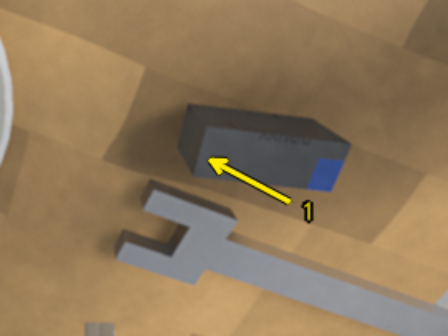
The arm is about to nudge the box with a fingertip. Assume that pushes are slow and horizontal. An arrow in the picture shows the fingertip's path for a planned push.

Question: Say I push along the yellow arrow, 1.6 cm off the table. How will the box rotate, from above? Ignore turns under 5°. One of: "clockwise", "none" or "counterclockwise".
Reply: clockwise
